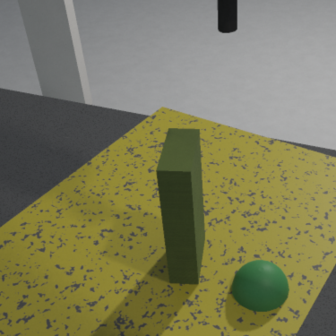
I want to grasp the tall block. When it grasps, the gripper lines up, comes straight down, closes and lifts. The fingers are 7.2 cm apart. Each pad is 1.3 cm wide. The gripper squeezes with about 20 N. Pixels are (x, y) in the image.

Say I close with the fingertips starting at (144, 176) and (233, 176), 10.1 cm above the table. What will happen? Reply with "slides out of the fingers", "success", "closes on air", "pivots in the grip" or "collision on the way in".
success
